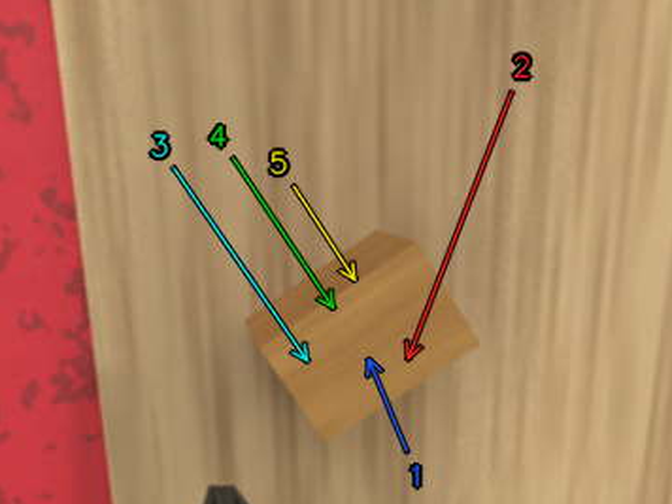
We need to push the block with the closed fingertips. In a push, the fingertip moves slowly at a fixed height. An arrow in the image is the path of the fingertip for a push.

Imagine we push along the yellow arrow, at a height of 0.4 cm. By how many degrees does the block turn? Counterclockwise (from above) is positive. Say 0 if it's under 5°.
-30
